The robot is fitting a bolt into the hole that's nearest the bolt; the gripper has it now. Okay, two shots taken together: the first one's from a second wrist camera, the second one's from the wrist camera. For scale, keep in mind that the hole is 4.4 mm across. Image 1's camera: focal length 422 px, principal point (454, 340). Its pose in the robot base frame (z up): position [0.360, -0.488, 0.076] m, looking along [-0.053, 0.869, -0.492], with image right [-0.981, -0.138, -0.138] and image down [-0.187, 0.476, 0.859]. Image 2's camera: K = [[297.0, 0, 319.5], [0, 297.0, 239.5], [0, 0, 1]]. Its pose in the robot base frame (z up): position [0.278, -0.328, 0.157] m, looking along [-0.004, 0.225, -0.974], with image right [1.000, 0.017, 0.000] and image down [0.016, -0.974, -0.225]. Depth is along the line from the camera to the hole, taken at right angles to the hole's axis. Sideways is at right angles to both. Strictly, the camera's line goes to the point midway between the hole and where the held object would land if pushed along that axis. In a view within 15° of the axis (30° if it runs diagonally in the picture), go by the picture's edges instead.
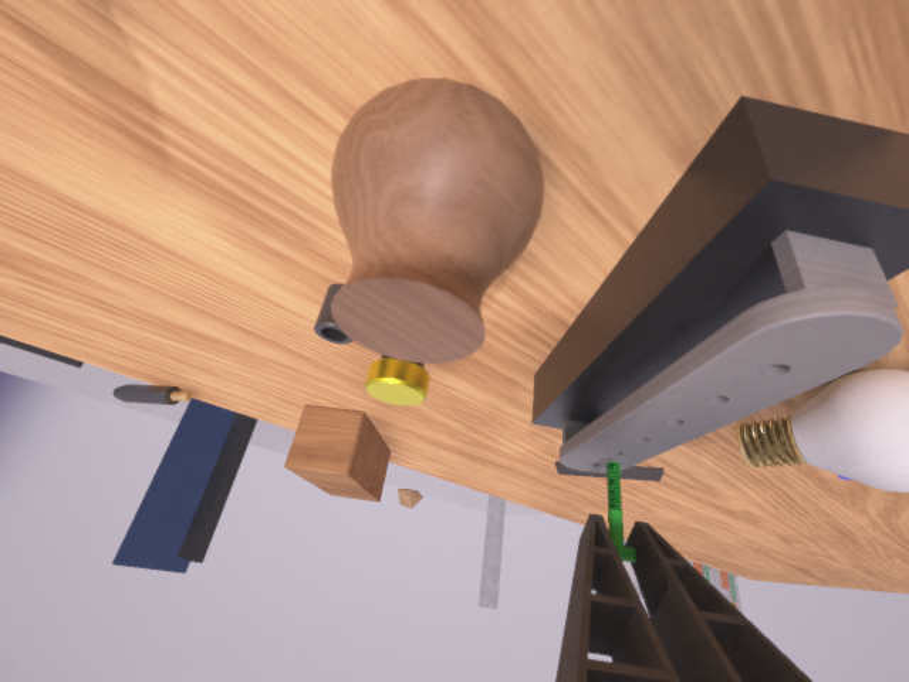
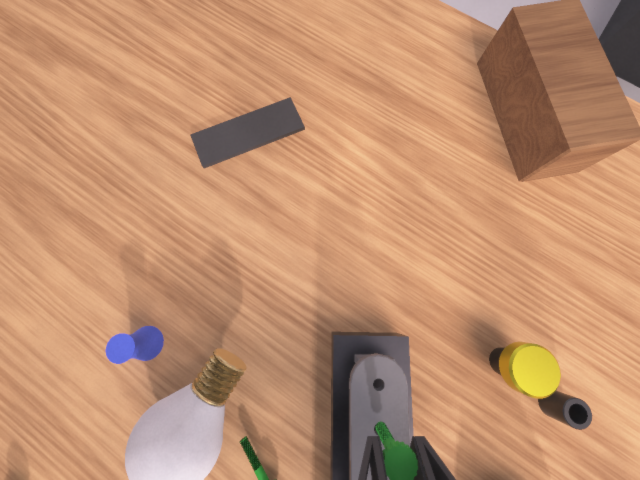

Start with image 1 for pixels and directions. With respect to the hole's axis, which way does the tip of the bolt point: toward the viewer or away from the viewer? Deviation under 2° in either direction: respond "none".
none
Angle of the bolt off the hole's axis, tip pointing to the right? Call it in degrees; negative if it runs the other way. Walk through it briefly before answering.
Tip at (613, 463)
20 mm back along its center line: (616, 536)
If it were straight, that would be at (616, 536)
The difference has a component of 0.4 px to the left
At about 3.93 px/mm, that's 0.4 / 3.93 = 0.1 mm
Its tail end leans asin(0.1 / 20) = 0° that way
Answer: 0
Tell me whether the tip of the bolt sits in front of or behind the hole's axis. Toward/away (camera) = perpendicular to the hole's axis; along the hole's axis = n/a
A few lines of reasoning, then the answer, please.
Image 1: tip at (613, 463), hole at (614, 453)
Image 2: tip at (380, 427), hole at (380, 429)
Let g be the gap along the axis, d the offset away from image 1's camera, and s the offset to the right in image 1
s ≈ -0.6 mm
In image 1 it looks 2.8 mm out along the axis: 0.96 g + 0.29 d = 2.8
In image 2 it looks -0.4 mm out along the axis: 0.37 g - 0.93 d - 0.02 s = -0.4
Solving: g = 2.5 mm, d = 1.4 mm
Answer: Behind
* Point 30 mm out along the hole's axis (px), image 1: (620, 567)
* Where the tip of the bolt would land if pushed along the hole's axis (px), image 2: (379, 424)
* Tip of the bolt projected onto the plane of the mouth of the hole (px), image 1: (612, 454)
